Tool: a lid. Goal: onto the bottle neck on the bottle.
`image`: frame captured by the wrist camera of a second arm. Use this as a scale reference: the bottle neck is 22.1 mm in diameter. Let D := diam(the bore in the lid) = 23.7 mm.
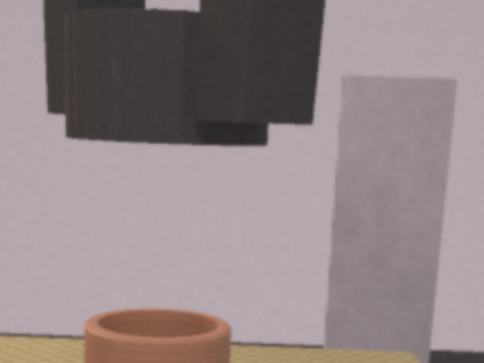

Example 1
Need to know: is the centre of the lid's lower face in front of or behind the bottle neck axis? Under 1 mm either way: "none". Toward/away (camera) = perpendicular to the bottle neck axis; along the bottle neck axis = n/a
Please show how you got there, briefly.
Bottom at (167, 141), bottle neck at (158, 323)
Gap along the axis ≈ 26.4 mm
Pushed straight on, it lands at (163, 319)
Its miss has a component of 4.2 px away from the viewer
Scale that way ≈ 1.45 px/mm
Offset = 4.2 / 1.45 = 2.9 mm
Answer: behind
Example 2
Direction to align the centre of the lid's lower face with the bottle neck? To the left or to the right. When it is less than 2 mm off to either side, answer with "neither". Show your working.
Bottom at (167, 141), bottle neck at (158, 323)
Gap along the axis ≈ 26.4 mm
Pushed straight on, it lands at (163, 319)
Its miss has a component of 4.8 px to the right
Scale that way ≈ 6.6 px/mm
Offset = 4.8 / 6.6 = 0.7 mm
Answer: neither
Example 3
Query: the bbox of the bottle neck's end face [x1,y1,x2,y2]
[87, 308, 228, 340]
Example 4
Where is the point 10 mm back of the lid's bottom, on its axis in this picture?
(168, 68)
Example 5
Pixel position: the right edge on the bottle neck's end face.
(228, 324)
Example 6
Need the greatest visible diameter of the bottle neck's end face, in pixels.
141
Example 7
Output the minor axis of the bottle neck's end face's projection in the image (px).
31
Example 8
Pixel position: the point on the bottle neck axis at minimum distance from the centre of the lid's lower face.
(162, 141)
